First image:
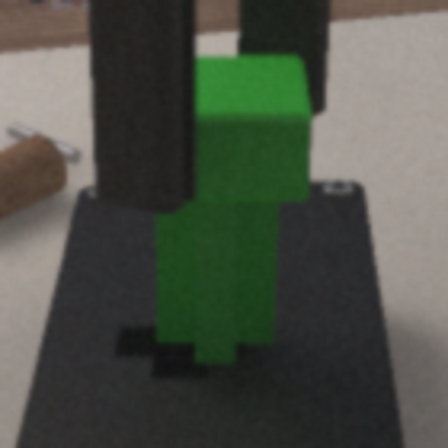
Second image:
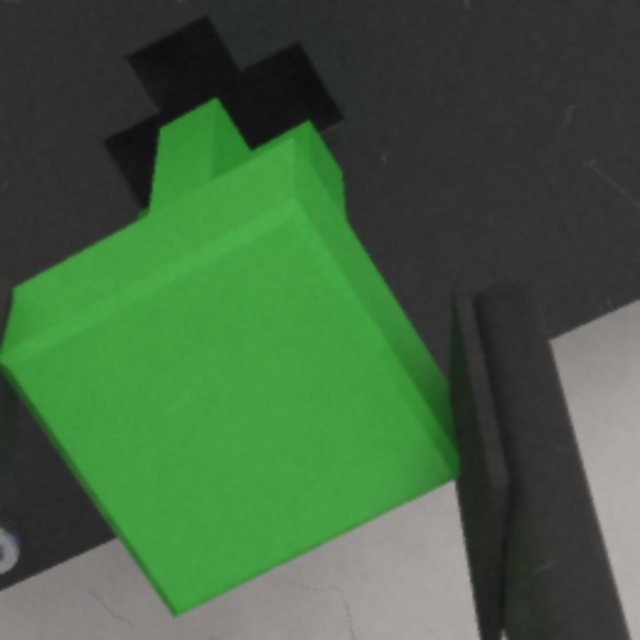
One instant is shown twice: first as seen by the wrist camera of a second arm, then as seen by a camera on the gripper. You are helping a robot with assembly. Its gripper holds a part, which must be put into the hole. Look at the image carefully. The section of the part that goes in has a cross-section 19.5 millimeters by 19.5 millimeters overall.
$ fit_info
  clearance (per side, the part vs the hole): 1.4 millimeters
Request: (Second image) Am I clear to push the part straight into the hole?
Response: No. Swing the part's tail end 3.4° to the left, pivoting on its leading end. Shift the part 3 mm to the left and 5 mm nearer to the camera. Then guide it straight in.
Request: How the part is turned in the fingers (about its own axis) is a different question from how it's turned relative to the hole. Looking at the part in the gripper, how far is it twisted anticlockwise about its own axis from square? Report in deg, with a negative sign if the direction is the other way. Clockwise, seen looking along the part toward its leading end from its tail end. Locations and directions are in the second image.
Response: +30.6
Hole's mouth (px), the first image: [182, 340]
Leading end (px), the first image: [215, 333]
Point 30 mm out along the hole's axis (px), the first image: [175, 184]
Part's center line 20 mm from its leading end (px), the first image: [216, 227]
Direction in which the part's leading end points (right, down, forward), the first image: [0.02, 0.88, 0.48]
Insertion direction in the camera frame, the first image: [0.06, 0.85, 0.52]
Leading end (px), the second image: [239, 192]
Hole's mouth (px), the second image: [222, 132]
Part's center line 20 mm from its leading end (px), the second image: [236, 282]
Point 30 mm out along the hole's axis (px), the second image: [193, 261]
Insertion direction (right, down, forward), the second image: [0.10, -0.31, 0.95]
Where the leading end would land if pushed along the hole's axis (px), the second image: [241, 184]
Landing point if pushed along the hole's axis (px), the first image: [215, 343]
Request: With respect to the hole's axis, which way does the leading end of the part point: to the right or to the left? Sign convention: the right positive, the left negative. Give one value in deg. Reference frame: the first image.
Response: -2.1
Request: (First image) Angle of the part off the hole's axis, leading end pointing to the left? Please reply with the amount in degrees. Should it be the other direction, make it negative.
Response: +2.1
